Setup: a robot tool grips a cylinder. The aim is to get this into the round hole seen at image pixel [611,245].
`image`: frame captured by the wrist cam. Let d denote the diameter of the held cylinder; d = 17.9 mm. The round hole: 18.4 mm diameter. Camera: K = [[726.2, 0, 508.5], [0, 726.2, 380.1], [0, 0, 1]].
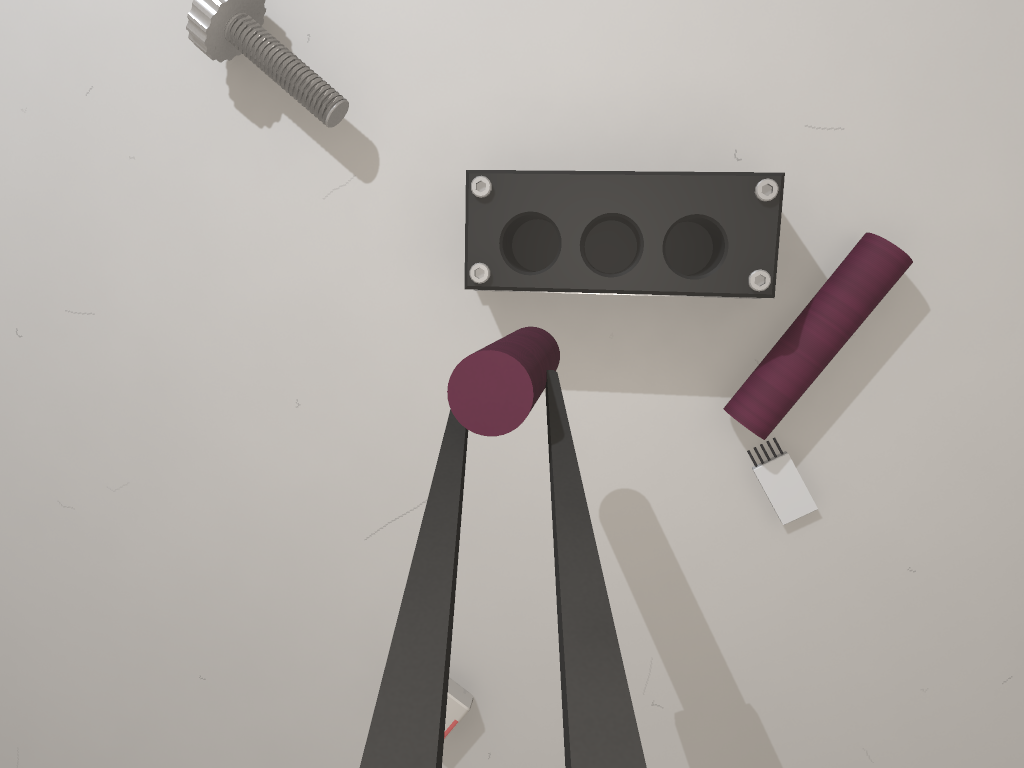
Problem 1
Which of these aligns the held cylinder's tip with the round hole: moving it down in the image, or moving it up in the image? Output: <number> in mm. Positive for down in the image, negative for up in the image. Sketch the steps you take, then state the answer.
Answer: Leading end at (531, 355), round hole at (611, 245)
Gap along the axis ≈ 17.8 mm
Pushed straight in, it lands at (536, 348)
Its miss has a component of 104.0 px down in the image
Scale that way ≈ 3.09 px/mm
Offset = 104.0 / 3.09 = 33.7 mm
Answer: -33.7

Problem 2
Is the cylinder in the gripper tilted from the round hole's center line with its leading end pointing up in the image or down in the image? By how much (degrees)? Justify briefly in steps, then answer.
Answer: Leading end at (531, 355)
50 mm back along its center line: (507, 377)
If it were straight, that would be at (510, 382)
The difference has a component of 4.9 px up in the image
At about 4.13 px/mm, that's 4.9 / 4.13 = 1.2 mm
Its back end leans asin(1.2 / 50) = 1° that way, so its leading end points down in the image
Answer: Down, 1 degree

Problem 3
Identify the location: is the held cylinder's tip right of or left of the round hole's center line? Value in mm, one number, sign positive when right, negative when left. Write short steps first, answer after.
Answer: Leading end at (531, 355), round hole at (611, 245)
Gap along the axis ≈ 17.8 mm
Pushed straight in, it lands at (536, 348)
Its miss has a component of 73.9 px left
Scale that way ≈ 3.09 px/mm
Offset = 73.9 / 3.09 = 23.9 mm
Answer: -23.9

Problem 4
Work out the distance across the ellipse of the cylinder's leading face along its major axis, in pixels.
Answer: 58 px

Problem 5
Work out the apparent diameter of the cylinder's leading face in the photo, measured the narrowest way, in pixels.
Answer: 57 px

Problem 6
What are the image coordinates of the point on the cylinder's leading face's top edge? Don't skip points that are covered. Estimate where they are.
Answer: (531, 326)

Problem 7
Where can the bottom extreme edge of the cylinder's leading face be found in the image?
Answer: (530, 384)

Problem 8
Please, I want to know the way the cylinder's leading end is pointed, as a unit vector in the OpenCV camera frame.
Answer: [0.14, -0.14, 0.98]

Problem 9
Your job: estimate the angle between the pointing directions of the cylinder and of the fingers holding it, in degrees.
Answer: 29 degrees

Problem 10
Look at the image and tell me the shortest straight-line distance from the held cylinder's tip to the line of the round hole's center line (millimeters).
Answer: 41.3 mm
